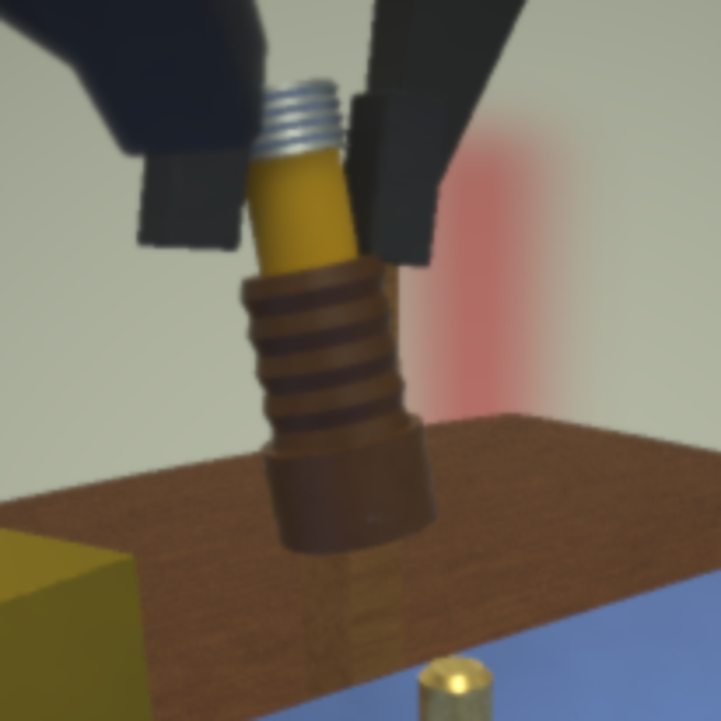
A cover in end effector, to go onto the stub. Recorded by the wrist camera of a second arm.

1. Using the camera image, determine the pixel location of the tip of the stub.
[456, 666]

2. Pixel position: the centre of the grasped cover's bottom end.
[358, 526]

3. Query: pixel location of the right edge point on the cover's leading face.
[438, 513]

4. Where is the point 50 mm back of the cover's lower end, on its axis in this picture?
[292, 175]

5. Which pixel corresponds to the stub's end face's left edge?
[429, 666]

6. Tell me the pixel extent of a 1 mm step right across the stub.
6.8

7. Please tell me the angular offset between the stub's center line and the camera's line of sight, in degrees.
68 degrees

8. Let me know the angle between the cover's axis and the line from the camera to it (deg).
74 degrees

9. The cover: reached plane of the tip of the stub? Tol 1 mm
no

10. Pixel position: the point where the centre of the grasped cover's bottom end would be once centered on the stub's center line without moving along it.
[456, 527]

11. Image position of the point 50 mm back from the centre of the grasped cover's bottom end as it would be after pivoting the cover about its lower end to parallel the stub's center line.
[352, 169]

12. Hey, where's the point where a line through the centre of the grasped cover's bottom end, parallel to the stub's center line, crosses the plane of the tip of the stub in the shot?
[362, 664]

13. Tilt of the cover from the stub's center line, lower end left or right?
right

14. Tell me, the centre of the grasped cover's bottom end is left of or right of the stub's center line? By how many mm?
left, 13.7 mm

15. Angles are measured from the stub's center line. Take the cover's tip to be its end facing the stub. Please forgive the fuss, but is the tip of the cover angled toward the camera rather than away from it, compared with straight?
No

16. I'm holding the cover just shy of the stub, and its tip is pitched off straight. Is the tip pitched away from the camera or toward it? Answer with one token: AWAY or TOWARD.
AWAY
